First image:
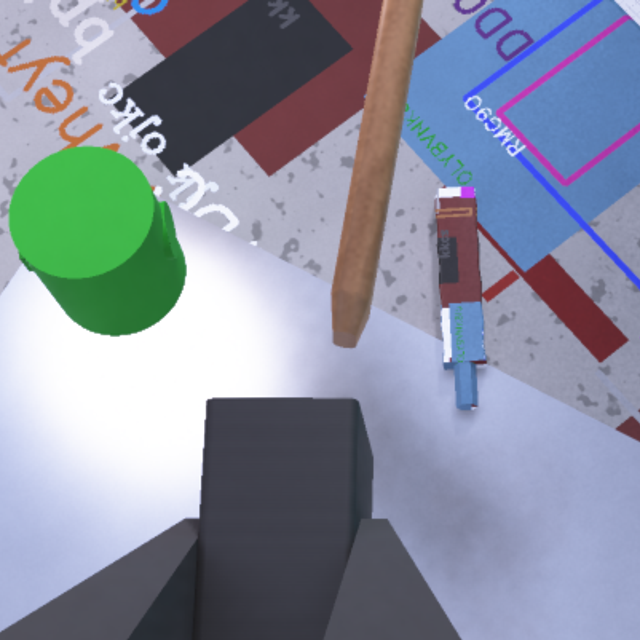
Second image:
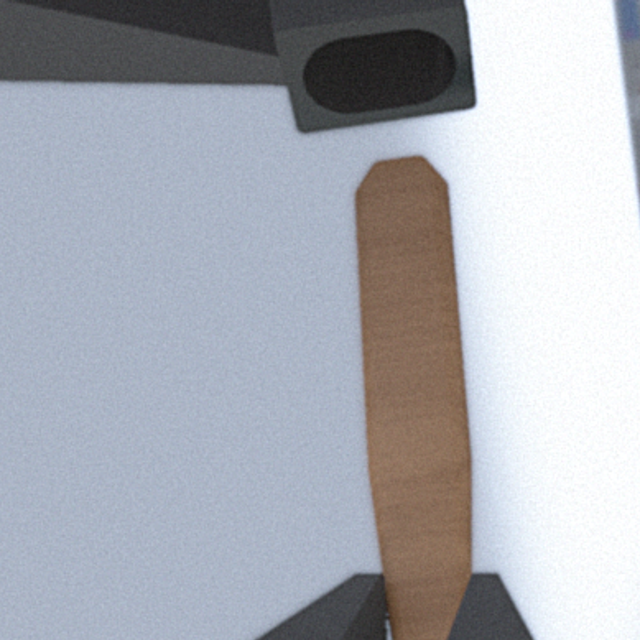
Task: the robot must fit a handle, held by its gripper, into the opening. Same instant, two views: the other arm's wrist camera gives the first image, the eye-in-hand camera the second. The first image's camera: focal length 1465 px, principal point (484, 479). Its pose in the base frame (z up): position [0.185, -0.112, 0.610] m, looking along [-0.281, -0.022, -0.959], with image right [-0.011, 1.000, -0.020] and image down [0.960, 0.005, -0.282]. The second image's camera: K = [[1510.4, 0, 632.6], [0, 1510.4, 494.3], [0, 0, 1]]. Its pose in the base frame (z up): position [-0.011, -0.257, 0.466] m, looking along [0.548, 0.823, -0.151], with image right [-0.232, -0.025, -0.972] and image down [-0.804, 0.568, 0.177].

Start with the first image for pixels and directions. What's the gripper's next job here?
Swing the handle's tail end 8° to the left and 6° away from the viewer, pivoting on its leading end. Roll it 6° clockwise, as seen from its tail end. Move the handle 5.0 mm to the left. Then slide it straight in.
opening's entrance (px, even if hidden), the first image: (294, 431)
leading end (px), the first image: (344, 340)
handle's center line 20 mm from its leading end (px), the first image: (374, 170)
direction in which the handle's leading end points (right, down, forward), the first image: [-0.15, 0.97, -0.17]
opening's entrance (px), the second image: (380, 72)
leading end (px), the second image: (399, 163)
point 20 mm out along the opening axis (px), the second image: (402, 187)
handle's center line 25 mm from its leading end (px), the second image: (411, 342)
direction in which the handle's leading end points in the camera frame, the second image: [-0.12, -0.89, 0.44]
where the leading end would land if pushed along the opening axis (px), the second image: (388, 104)
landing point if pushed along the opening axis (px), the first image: (341, 432)
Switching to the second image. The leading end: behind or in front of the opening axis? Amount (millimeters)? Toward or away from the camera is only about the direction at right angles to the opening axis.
5.0 mm behind
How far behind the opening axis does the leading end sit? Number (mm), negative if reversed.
+5.0
